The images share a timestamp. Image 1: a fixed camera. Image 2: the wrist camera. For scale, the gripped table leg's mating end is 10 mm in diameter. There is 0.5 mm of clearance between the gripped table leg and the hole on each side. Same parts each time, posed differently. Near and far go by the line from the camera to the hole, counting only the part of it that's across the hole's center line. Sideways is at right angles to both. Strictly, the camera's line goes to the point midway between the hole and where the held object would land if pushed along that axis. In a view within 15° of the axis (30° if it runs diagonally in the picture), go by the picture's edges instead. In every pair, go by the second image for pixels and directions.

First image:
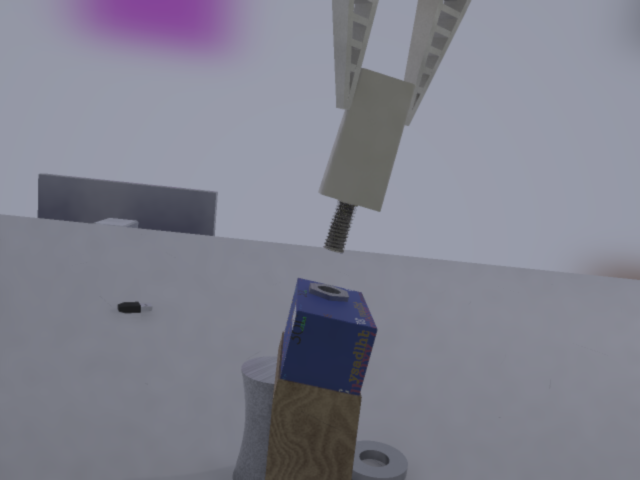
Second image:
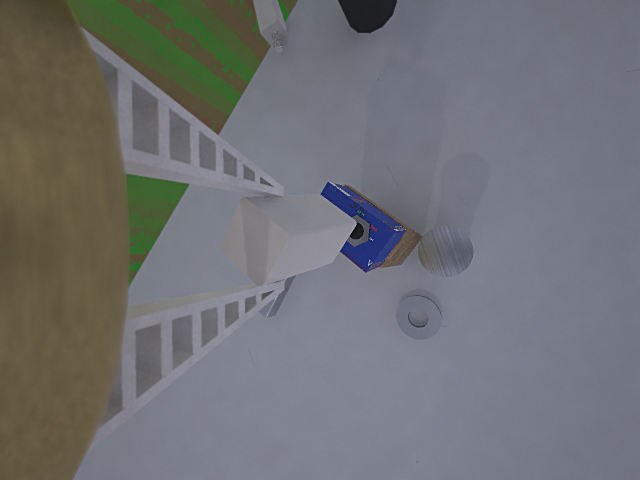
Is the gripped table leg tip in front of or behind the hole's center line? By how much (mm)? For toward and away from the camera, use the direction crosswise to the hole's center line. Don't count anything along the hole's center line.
Behind, 0.1 mm

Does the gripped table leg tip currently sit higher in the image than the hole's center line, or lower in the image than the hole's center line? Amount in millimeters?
Higher, 3.9 mm

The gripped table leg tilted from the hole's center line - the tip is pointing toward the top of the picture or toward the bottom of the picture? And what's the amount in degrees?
Up, 4°

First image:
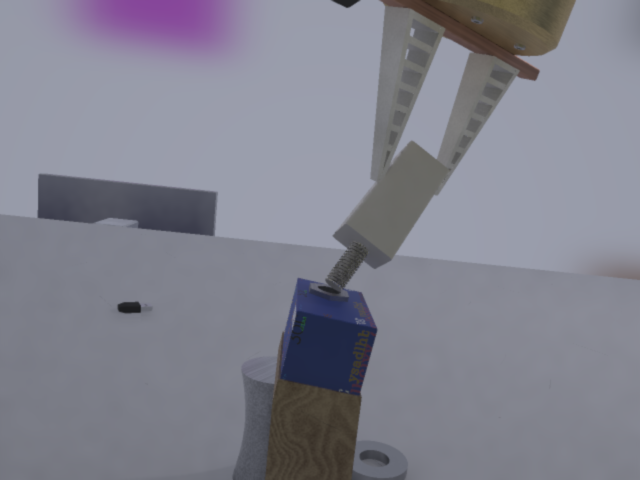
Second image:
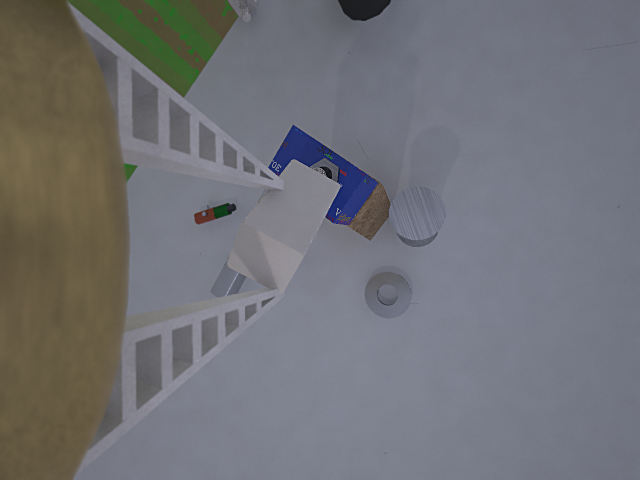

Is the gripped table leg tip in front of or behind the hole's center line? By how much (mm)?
Behind, 1.6 mm

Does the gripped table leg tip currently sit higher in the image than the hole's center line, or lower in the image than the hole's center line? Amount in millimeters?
Lower, 0.9 mm

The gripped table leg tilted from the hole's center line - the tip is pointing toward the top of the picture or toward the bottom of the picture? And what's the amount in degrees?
Up, 27°

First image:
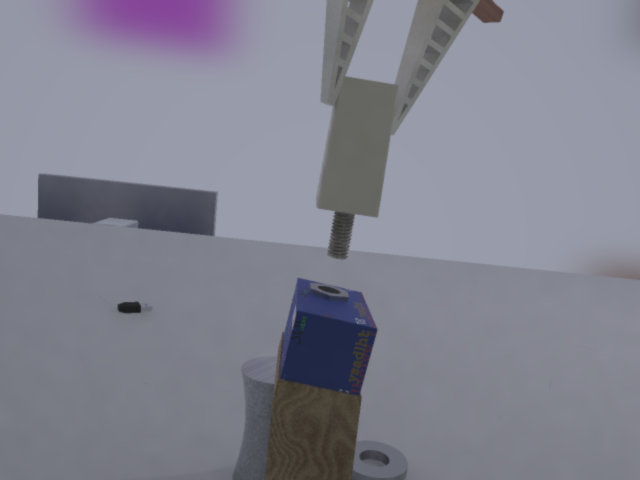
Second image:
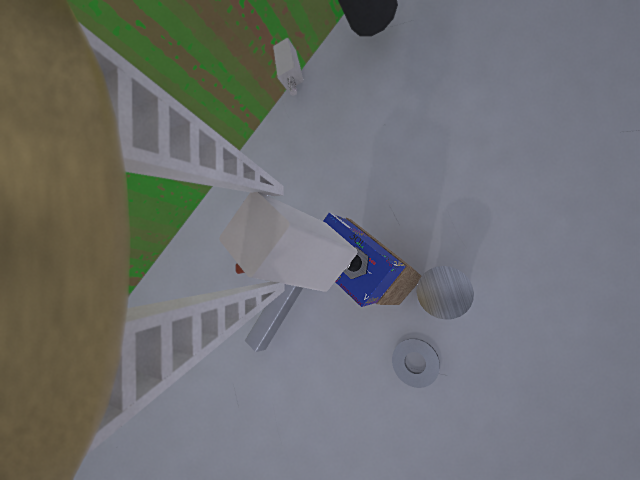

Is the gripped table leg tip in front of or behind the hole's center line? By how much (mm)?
In front, 0.3 mm

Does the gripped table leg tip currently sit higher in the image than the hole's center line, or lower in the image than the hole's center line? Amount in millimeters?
0.0 mm

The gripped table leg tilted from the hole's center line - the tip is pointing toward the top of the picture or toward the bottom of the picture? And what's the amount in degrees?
Down, 6°

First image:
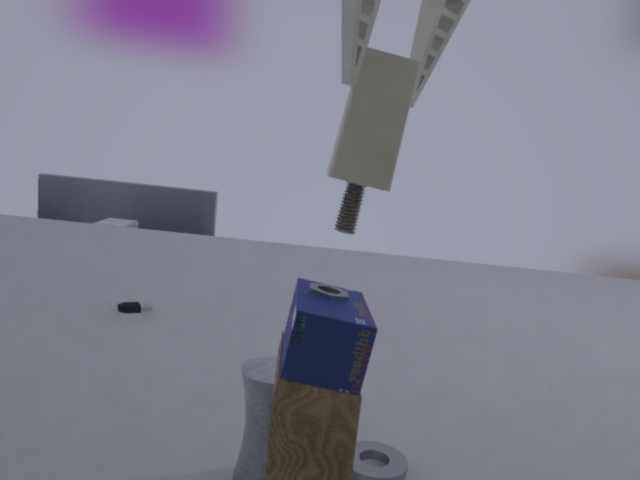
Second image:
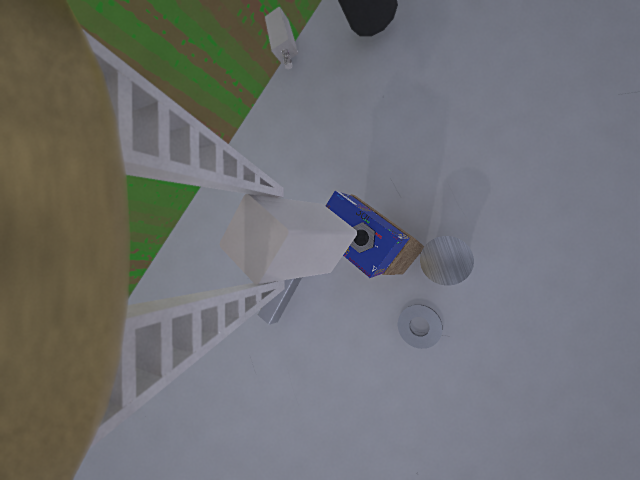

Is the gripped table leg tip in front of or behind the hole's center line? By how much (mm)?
0.0 mm

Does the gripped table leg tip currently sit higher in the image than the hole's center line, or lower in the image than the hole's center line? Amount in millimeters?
0.0 mm

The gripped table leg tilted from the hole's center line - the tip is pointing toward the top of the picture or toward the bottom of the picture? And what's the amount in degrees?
0°

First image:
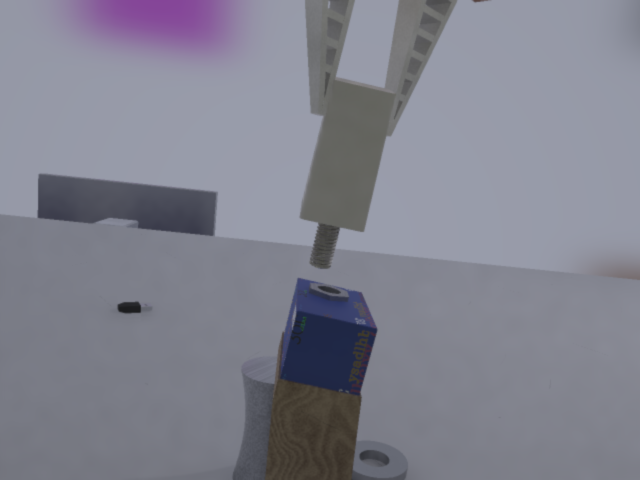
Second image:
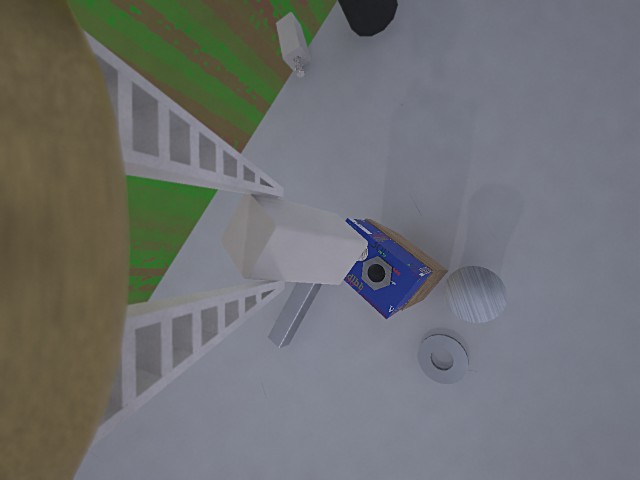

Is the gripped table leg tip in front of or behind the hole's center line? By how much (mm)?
Behind, 1.1 mm

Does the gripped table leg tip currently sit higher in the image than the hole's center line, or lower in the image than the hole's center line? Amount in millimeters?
Higher, 13.3 mm

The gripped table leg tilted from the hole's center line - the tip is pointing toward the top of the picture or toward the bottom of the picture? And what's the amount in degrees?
Down, 9°

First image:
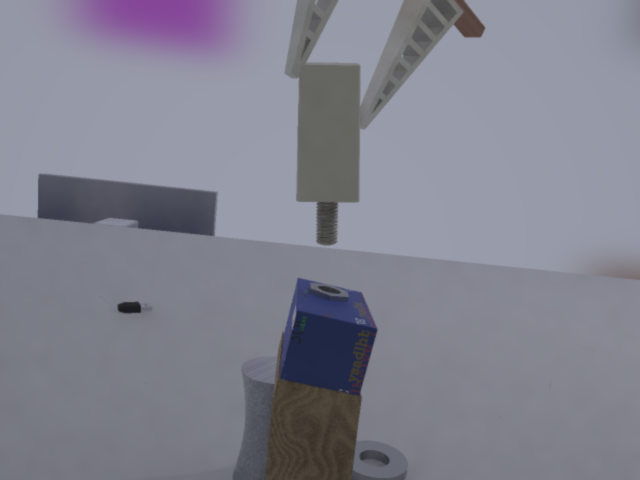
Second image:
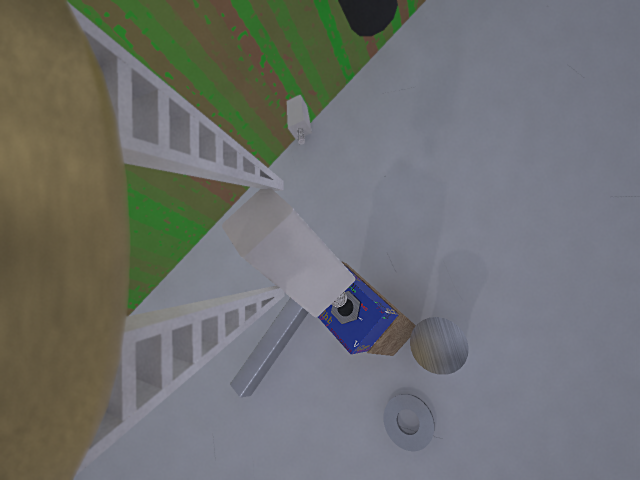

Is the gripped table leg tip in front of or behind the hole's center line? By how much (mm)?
In front, 5.2 mm

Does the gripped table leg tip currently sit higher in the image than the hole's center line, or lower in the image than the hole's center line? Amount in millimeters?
Higher, 4.1 mm

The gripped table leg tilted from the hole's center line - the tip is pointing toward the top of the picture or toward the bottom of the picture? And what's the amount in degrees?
Down, 17°
